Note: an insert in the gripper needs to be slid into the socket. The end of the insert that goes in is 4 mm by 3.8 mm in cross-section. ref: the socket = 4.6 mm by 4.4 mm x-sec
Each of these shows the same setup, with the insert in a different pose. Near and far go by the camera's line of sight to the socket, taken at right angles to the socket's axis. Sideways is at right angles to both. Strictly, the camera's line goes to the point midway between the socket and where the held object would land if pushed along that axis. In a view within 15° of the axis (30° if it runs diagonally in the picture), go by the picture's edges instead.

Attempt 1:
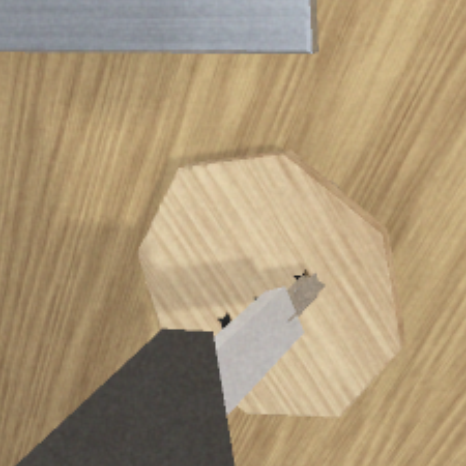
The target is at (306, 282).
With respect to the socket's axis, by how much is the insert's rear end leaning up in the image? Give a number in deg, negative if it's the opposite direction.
0
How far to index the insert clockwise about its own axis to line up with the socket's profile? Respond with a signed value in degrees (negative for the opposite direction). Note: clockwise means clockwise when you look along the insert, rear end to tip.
-12
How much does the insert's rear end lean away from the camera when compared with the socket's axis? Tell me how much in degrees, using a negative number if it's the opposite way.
0

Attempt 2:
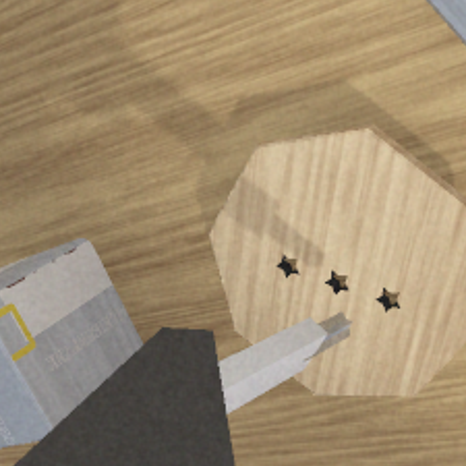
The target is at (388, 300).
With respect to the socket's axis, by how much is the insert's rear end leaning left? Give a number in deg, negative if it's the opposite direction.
+12
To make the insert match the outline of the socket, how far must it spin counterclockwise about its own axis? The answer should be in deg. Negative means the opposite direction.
+19
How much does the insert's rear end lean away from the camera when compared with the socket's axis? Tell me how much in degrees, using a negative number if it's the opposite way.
-2

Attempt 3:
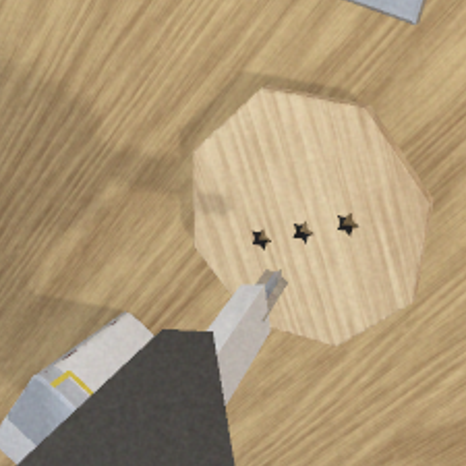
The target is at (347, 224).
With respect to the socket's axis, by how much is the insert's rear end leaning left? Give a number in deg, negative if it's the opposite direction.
-10
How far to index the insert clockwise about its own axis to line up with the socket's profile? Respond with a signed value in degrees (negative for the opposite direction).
-12
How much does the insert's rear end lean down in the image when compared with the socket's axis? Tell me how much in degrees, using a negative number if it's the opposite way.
0

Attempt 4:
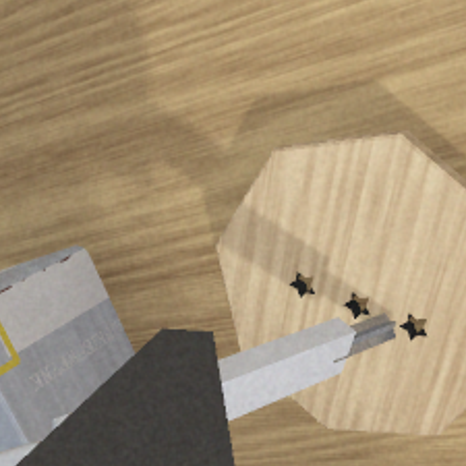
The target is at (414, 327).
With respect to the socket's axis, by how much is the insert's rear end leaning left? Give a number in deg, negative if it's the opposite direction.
+20
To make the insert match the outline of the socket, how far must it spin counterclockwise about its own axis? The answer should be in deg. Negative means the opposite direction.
+6

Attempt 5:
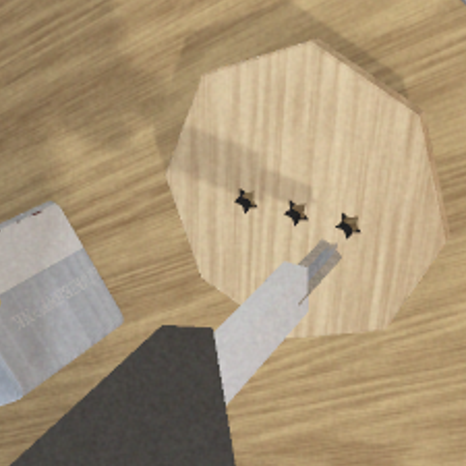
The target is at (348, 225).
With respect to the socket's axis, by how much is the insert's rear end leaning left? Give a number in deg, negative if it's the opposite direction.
+5
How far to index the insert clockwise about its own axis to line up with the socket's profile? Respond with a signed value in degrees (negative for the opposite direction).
+2
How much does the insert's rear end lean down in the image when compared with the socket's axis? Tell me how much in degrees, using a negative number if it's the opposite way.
+9

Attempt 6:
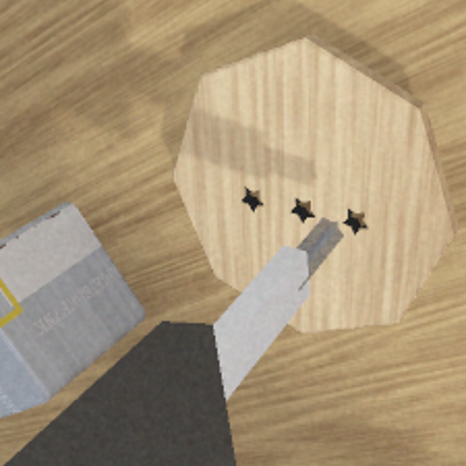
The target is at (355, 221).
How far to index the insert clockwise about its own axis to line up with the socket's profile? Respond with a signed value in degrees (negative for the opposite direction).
0
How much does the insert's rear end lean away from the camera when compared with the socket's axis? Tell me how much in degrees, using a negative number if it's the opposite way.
+10
